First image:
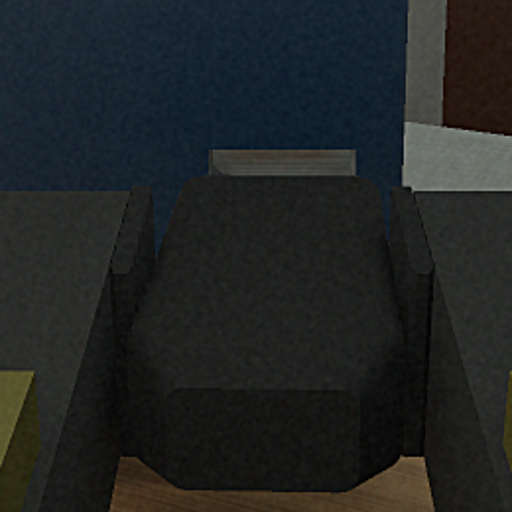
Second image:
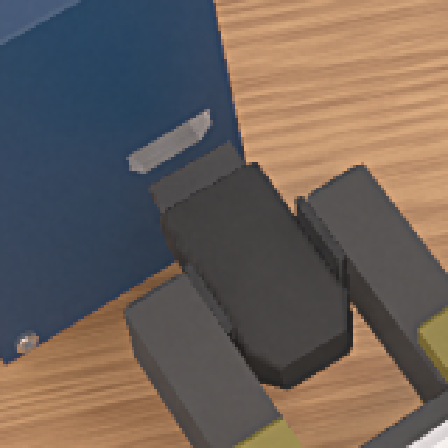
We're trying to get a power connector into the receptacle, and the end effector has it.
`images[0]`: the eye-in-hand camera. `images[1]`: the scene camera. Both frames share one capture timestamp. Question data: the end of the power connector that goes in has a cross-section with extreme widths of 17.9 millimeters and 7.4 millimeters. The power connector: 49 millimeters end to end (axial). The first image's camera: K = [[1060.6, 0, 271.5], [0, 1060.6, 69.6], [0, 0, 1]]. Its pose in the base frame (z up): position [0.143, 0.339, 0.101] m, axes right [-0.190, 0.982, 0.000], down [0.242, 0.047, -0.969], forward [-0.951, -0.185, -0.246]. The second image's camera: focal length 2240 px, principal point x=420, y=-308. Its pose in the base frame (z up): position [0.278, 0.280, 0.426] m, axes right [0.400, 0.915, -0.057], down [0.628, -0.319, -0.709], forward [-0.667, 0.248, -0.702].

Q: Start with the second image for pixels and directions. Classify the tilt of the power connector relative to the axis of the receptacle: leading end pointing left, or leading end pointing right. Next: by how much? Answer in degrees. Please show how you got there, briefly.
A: Leading end at x=191, y=173
30 mm back along its center line: x=266, y=285
If it were straight, that would be at x=272, y=283
The difference has a component of 6.1 px left
At about 5.46 px/mm, that's 6.1 / 5.46 = 1.1 mm
Its back end leans asin(1.1 / 30) = 2° that way, so its leading end points right
Answer: 2 deg right

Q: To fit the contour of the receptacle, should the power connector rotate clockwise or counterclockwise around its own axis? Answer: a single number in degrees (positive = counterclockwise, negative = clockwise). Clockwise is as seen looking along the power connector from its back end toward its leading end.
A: -1

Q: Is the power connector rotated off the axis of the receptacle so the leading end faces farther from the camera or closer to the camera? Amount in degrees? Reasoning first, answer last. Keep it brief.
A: If it were straight, the power connector would be seen about 58° from end-on
It's seen about 57° from end-on
Its back end leans 58 - 57 = 1° closer to the camera, so its leading end points farther from the camera
Answer: 1 deg farther

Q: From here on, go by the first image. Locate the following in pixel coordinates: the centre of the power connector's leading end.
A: x=282, y=203

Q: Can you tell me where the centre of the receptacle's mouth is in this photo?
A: x=282, y=179

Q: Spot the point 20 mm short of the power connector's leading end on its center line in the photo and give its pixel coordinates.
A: x=276, y=275

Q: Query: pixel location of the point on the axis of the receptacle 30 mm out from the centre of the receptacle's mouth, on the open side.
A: x=284, y=284

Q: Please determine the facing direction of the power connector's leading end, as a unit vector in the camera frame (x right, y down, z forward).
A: [0.04, -0.24, 0.97]

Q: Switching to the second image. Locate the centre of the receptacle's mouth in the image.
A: x=170, y=144

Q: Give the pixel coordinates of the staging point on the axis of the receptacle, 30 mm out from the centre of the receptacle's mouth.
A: x=249, y=251

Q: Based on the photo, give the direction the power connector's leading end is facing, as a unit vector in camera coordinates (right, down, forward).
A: [-0.53, -0.57, 0.63]

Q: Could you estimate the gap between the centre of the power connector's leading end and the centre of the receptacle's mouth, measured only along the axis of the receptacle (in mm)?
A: 8.2

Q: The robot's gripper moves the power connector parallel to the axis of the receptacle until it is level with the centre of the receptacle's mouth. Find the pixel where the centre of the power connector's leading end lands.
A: x=170, y=144

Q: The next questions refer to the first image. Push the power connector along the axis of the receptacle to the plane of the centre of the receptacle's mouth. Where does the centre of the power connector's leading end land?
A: x=281, y=179
